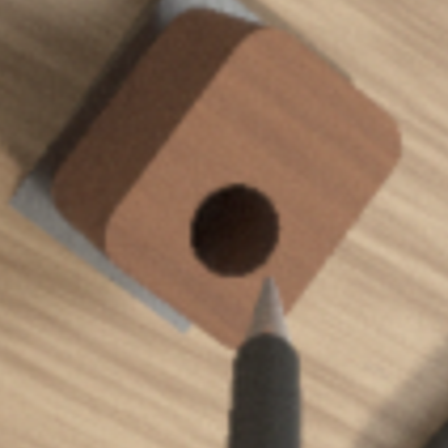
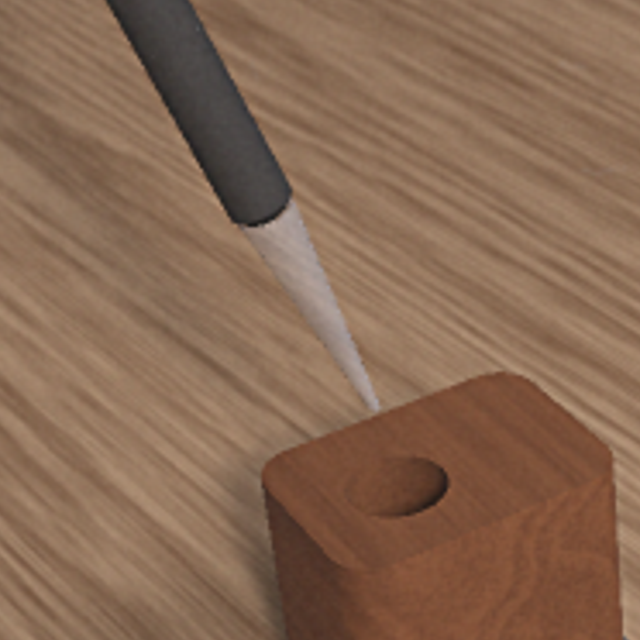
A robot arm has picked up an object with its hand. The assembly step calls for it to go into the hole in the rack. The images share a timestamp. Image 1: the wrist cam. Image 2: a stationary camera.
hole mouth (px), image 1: (235, 231)
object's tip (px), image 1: (269, 281)
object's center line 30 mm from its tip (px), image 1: (265, 393)
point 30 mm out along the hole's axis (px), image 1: (329, 293)
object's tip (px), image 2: (374, 408)
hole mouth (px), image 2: (397, 486)
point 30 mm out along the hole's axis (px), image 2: (363, 217)
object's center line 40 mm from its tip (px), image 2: (172, 44)
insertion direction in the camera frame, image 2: [0.06, 0.83, 0.56]
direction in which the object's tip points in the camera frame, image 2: [0.38, 0.77, 0.51]
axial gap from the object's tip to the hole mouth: 11.2 mm
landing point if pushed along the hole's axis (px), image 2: (387, 504)
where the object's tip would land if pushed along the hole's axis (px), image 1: (236, 258)
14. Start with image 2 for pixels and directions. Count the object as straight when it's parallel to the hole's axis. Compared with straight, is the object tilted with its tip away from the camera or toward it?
It's tilted with its tip toward the camera.
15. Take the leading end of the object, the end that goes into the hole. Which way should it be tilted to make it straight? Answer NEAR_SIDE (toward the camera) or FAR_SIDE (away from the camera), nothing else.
FAR_SIDE
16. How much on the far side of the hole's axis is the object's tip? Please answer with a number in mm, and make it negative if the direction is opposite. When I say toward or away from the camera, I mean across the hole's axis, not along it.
-2.8
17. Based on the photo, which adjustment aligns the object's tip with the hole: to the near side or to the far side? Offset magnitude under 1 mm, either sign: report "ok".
far side
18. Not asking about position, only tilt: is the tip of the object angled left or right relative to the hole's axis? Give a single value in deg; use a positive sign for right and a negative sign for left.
19
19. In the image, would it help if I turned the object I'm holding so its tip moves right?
No
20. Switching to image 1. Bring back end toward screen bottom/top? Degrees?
Toward screen top, 6°
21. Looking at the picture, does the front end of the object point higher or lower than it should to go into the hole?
higher
